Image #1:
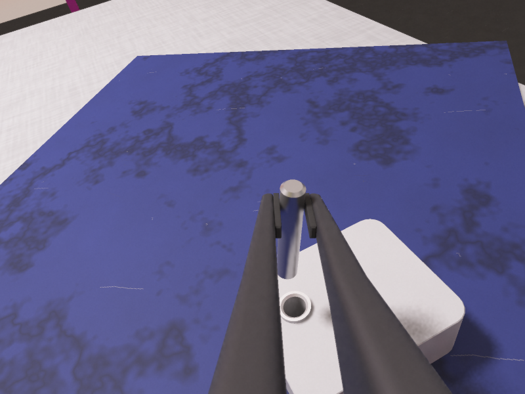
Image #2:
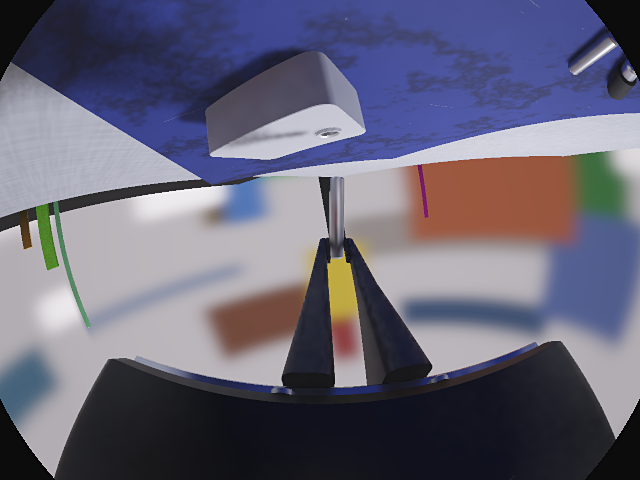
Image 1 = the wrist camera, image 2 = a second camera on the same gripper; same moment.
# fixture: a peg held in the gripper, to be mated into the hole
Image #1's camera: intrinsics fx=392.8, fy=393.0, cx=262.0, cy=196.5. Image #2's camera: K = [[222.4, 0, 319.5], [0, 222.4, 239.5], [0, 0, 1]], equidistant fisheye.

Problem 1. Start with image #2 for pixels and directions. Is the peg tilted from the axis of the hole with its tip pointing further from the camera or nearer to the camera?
Further
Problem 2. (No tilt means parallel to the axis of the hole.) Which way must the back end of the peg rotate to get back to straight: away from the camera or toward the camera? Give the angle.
Away from the camera, 2°
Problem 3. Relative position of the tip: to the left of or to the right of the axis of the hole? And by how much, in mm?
0.0 mm
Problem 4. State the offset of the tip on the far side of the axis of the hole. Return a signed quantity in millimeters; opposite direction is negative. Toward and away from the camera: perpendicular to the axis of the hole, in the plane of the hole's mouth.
0.1
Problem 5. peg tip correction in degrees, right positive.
-10
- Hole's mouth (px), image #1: (294,305)
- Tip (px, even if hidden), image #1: (286,272)
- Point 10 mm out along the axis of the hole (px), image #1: (291,292)
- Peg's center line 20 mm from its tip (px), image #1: (289,239)
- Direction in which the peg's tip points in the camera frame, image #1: [0.00, 0.71, 0.70]
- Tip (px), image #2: (337,177)
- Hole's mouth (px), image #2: (329,134)
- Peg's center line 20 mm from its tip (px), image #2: (336,213)
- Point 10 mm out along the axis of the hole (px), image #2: (332,151)
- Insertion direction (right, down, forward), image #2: [-0.17, -0.97, -0.19]
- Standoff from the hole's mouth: 24.8 mm
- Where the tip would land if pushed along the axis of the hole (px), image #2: (329,134)
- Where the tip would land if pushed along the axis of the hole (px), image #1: (294,305)
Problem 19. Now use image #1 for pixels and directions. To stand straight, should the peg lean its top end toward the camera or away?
away
